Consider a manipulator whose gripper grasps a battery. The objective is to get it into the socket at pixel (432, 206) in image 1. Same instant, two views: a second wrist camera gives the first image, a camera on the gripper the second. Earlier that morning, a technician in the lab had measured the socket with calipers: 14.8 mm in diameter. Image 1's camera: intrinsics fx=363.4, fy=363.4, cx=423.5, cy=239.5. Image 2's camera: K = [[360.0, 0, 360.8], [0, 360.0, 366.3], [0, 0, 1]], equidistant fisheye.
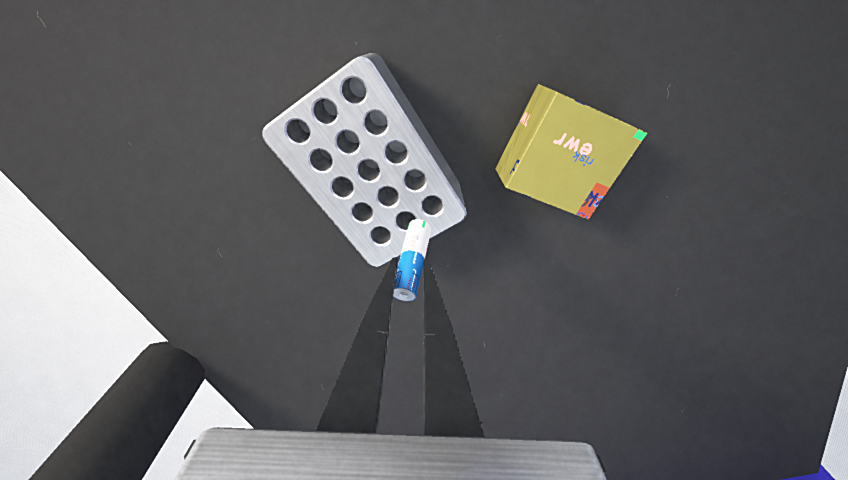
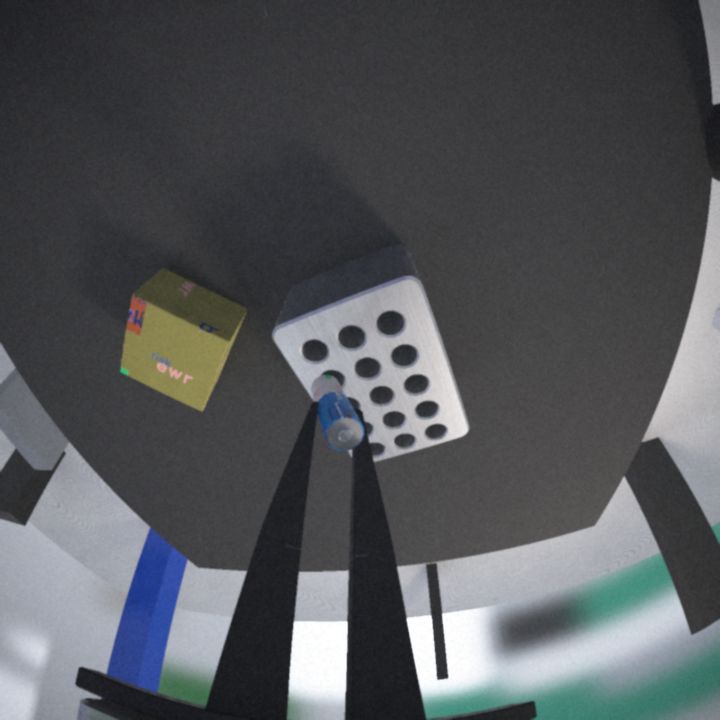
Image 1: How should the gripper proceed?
Swing the battery's rear end 10.6° right and 21.6° closer to the camera, pivoting on its leading end. Move the battery 8 mm right. Then slide it straight in.
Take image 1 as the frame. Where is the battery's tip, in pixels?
[420, 226]
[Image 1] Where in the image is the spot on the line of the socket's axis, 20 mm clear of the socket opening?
[433, 218]
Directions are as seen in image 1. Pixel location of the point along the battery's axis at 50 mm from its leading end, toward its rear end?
[403, 294]
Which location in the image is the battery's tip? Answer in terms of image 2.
[325, 388]
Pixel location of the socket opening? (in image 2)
[314, 351]
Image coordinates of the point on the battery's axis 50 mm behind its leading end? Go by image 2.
[345, 434]
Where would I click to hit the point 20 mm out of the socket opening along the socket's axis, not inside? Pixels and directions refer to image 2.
[310, 373]
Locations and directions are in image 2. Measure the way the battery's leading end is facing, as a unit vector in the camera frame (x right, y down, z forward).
[-0.24, -0.27, 0.93]
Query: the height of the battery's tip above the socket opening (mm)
31 mm
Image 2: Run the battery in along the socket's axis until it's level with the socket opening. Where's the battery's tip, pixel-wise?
[329, 353]
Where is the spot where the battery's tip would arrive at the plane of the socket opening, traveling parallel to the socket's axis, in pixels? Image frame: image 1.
[420, 206]
